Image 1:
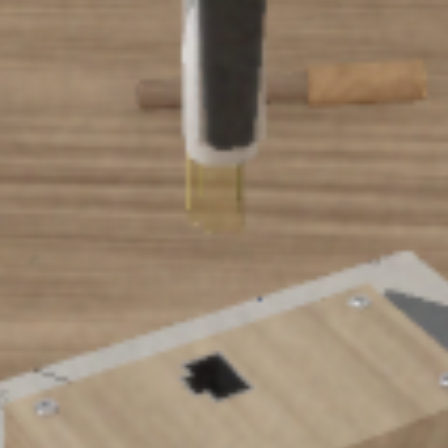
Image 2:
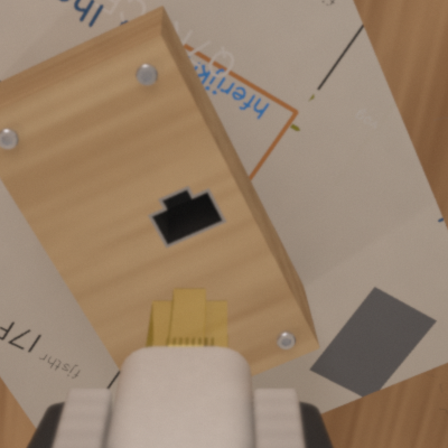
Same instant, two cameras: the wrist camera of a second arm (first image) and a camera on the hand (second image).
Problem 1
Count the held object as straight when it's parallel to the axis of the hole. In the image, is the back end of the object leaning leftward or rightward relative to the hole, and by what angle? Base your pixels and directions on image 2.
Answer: Leftward, 3°
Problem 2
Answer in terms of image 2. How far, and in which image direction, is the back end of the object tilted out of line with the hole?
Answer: 3° to the left
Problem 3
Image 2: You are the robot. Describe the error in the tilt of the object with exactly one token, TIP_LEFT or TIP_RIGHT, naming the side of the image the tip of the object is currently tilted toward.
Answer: TIP_RIGHT
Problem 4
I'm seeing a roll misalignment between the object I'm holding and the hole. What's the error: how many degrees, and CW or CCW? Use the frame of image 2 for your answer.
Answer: 25° CW
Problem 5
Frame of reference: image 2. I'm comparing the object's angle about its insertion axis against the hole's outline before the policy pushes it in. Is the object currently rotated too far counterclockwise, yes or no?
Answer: No.
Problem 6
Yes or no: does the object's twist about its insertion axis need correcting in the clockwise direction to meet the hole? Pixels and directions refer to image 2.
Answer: No
